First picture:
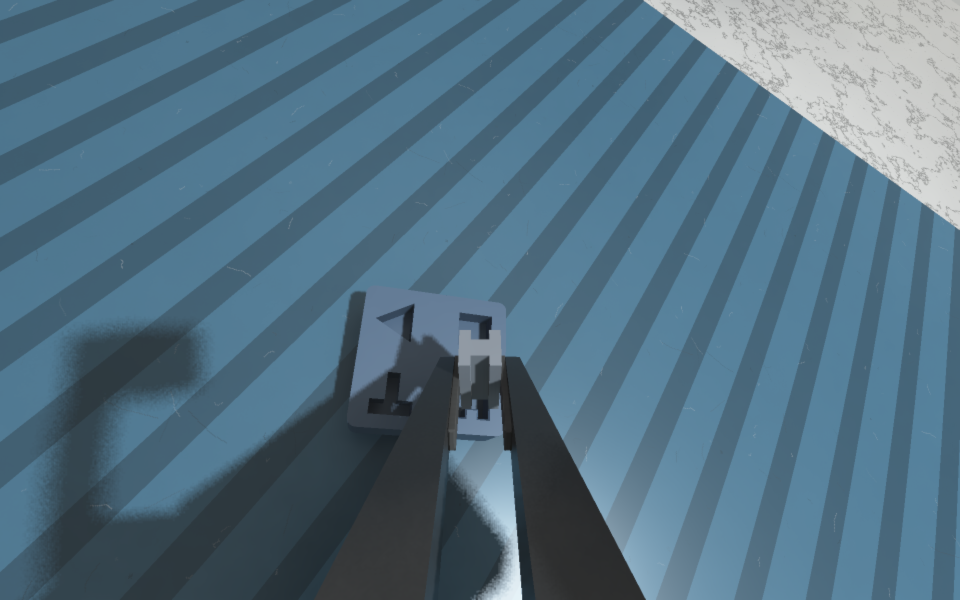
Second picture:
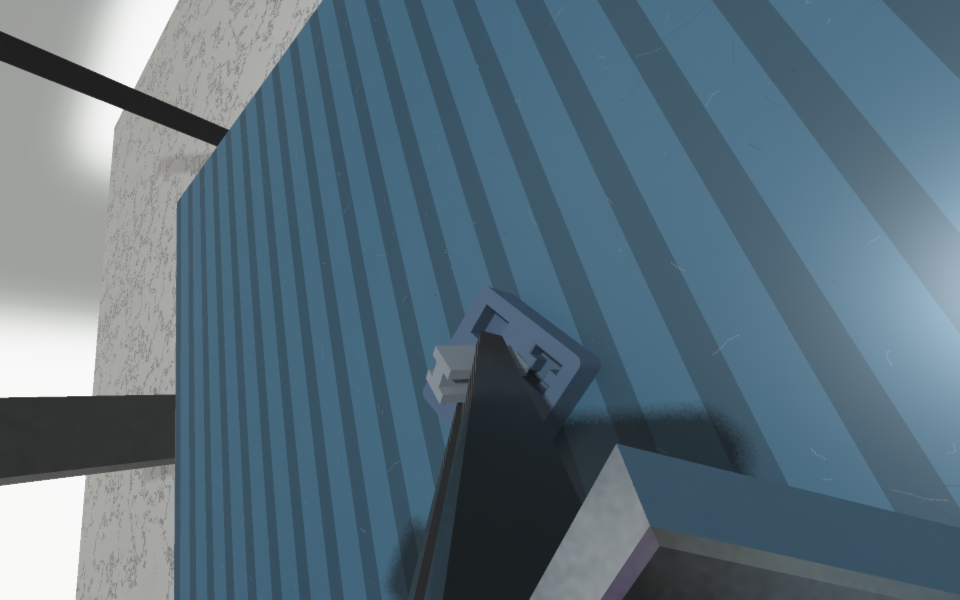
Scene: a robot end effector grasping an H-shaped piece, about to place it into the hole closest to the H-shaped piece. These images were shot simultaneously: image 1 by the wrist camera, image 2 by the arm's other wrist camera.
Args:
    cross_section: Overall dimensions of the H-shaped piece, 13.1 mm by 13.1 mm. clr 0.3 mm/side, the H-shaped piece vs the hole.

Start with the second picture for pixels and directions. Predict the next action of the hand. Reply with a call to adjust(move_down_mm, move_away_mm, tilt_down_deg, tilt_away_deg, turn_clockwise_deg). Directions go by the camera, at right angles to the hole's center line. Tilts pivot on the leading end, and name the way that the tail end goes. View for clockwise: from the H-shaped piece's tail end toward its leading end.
adjust(-1.0, -0.7, -4, -21, 0)
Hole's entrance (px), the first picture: [472, 400]
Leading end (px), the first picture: [479, 391]
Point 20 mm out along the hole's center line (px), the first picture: [485, 390]
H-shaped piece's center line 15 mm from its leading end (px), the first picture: [479, 371]
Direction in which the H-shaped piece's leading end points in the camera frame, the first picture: [0.00, 0.63, 0.78]
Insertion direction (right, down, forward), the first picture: [-0.26, 0.39, 0.88]
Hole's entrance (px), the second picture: [538, 369]
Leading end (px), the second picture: [513, 371]
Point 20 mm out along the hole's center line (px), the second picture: [509, 368]
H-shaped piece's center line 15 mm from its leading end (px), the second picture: [477, 372]
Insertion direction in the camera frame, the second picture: [0.61, 0.15, 0.78]
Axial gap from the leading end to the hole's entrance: 16.3 mm
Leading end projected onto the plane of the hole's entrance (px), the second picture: [536, 372]
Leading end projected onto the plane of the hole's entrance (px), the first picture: [469, 400]
